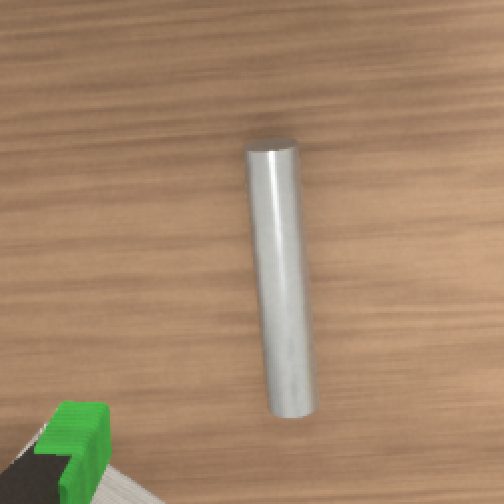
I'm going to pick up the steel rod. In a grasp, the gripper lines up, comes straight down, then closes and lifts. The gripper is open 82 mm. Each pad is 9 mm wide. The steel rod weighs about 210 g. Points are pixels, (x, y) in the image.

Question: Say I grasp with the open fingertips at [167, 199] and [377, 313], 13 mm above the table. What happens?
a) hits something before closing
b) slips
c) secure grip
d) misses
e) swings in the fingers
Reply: b
